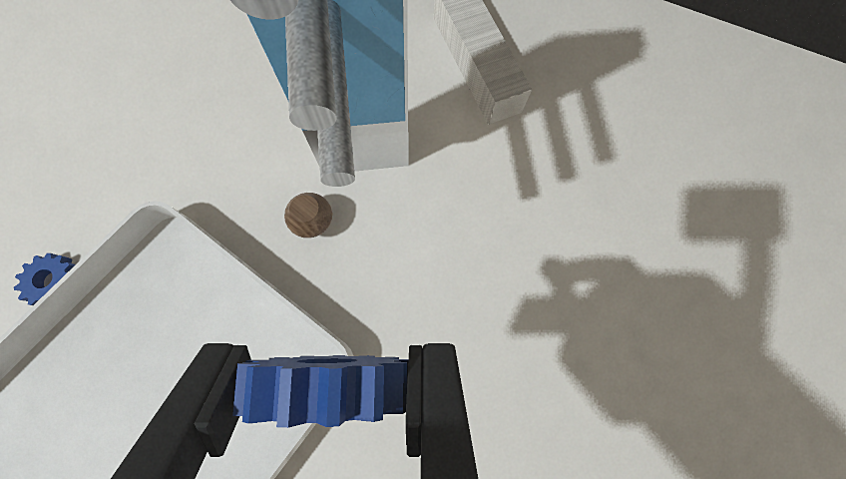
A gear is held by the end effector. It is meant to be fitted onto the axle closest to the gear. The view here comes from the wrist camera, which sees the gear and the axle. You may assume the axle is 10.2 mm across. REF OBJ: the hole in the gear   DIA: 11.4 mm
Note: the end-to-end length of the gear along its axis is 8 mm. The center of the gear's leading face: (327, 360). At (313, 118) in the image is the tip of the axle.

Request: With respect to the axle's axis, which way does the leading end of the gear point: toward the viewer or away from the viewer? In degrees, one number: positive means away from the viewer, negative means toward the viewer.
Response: -5.3
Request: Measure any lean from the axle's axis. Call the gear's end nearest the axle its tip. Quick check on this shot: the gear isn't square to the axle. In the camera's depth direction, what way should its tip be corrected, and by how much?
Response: Away from the camera, 5.3°
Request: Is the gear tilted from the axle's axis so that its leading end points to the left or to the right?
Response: Right
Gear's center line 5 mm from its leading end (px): (326, 388)
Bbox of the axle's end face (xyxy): [289, 105, 336, 130]
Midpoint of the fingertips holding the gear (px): (331, 359)
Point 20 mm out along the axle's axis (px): (318, 201)
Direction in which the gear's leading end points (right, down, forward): [0.00, -0.98, 0.22]
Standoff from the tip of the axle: 52 mm
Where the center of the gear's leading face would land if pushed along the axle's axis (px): (313, 118)
